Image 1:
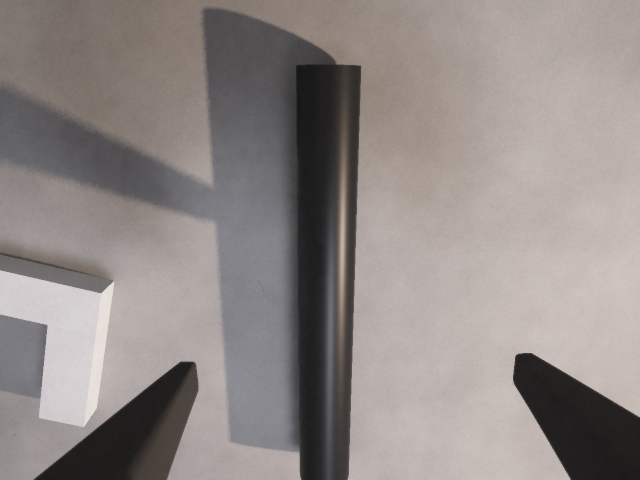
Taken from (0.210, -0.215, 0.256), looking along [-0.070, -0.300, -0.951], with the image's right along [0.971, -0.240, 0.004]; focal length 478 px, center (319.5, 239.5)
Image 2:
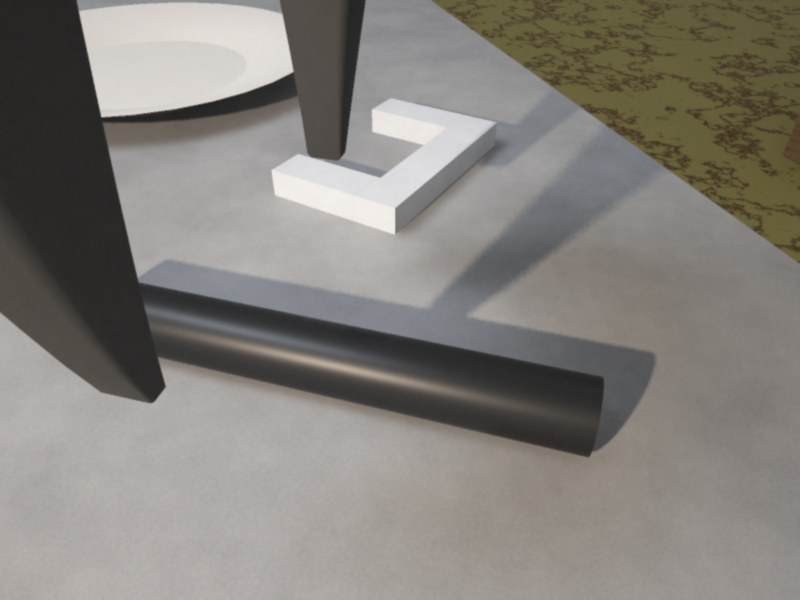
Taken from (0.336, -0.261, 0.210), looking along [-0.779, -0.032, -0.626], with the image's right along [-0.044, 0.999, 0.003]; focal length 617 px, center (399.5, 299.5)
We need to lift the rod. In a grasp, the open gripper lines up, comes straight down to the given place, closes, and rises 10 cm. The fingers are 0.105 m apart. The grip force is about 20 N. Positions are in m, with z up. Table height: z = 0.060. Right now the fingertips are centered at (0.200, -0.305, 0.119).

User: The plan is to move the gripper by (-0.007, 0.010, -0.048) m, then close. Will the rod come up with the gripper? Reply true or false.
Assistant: true

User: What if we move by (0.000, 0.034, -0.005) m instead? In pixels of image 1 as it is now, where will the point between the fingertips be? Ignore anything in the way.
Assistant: (330, 273)

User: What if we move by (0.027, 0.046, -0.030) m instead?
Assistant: (394, 198)

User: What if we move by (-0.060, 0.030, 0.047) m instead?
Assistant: (86, 431)

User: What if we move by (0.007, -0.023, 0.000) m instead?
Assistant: (390, 422)

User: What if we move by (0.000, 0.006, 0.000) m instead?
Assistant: (351, 356)

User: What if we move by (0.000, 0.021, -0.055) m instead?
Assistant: (335, 256)
